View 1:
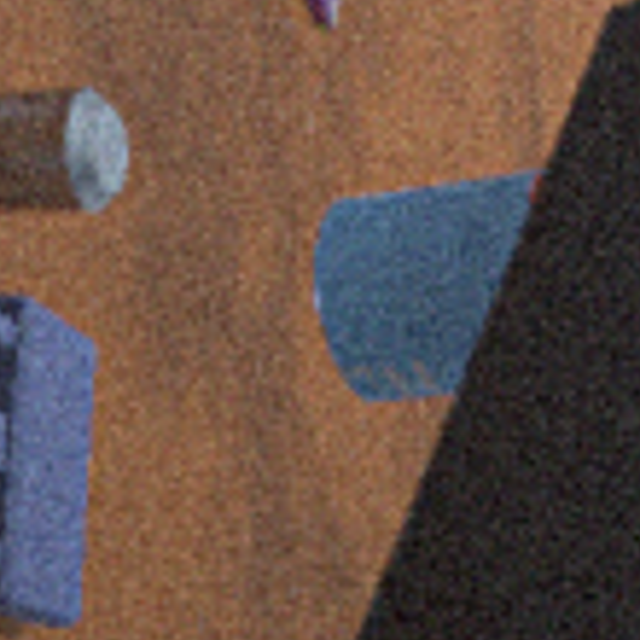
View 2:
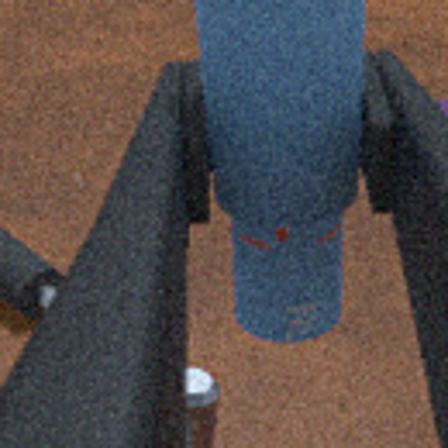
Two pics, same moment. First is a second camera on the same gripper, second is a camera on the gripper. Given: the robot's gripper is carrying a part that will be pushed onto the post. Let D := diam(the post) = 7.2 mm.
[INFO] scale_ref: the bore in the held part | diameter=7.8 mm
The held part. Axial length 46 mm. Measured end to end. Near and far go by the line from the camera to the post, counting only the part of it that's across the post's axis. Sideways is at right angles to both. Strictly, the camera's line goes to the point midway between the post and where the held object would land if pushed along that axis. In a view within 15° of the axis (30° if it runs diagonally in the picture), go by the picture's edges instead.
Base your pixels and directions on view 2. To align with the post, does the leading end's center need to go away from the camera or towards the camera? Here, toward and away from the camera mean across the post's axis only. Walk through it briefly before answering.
View 2: leading end at [288, 313], post at [190, 380]
View 1: leading end at [354, 301], post at [110, 150]
Let g be the gap along the axis, d the offset away from view 2's camera, and s the offset to the right in view 2
s ≈ 10.2 mm
In view 2 it looks 8.5 mm out along the axis: 0.78 g + 0.63 d - 0.03 s = 8.5
In view 1 it looks 9.2 mm across the axis (down is positive): -0.57 d + 0.82 s = 9.2
Solving: g = 12.5 mm, d = -1.5 mm
So: away

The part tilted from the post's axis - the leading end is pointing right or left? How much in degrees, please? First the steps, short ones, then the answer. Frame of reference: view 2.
Leading end at [288, 313]
30 mm back along its center line: [282, 70]
If it were straight, that would be at [319, 71]
The difference has a component of 37.1 px left
At about 9.87 px/mm, that's 37.1 / 9.87 = 3.8 mm
Its rear end leans asin(3.8 / 30) = 7° that way, so its leading end points right
So: 7° right
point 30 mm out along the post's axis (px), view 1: [639, 125]
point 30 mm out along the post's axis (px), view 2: [211, 161]
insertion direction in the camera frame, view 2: [-0.05, 0.95, 0.31]
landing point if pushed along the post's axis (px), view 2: [276, 396]
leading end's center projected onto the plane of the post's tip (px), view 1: [151, 303]

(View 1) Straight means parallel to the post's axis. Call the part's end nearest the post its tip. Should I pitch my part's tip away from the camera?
No.

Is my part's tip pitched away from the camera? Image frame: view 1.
Yes.

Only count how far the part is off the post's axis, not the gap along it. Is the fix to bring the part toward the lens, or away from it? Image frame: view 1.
Toward the lens, 5.1 mm.
